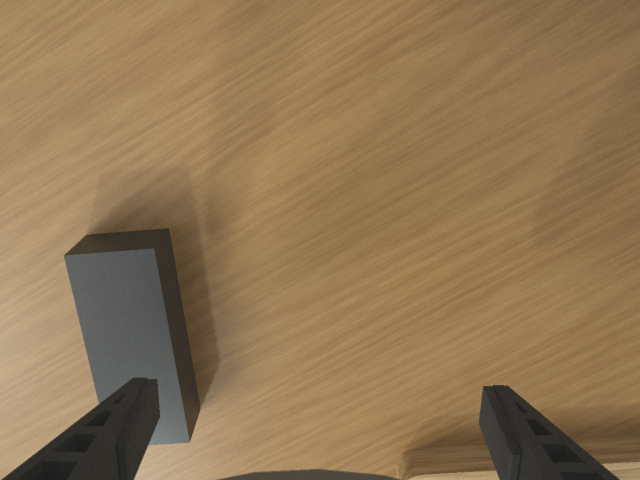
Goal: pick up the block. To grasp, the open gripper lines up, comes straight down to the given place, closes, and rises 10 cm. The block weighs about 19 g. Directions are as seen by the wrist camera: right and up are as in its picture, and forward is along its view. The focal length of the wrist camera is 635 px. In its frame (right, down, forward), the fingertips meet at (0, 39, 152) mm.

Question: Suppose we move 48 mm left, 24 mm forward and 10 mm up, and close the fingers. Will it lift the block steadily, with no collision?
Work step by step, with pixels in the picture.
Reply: Open fingertips: (8, 338) and (284, 344)
Their height above the table: 6 mm
Way in: clear.
The fingers overlap it by 10 mm from their tips.
Width at the pads: 23 mm
Once gripped, the pads press on it about 5° from head-on.
Weight: about 19 g
Center of mass: (138, 339), 2 mm horizontally from the middle of where it's gripped
The pads can hold that.
Answer: Yes

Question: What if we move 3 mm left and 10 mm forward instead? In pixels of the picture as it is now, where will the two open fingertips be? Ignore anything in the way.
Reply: (157, 387) and (458, 394)
